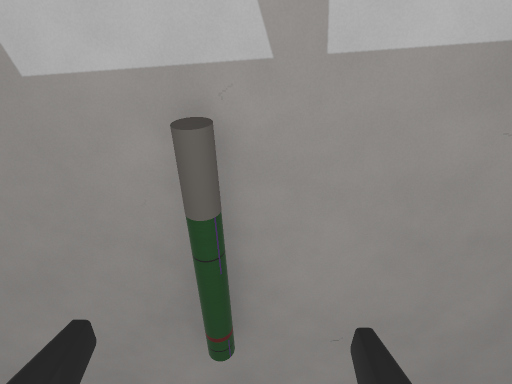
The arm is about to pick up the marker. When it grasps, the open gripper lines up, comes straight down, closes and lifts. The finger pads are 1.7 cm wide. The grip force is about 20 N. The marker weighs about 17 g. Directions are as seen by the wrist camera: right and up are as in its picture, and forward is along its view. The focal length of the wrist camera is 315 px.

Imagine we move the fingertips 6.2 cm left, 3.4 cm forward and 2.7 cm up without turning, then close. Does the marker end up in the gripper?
No.
